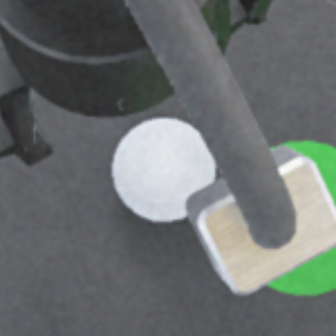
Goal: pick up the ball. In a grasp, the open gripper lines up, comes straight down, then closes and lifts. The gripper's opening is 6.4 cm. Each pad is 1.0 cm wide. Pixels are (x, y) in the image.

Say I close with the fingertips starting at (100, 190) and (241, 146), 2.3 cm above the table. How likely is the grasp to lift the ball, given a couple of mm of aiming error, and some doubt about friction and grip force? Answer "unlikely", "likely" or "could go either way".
likely
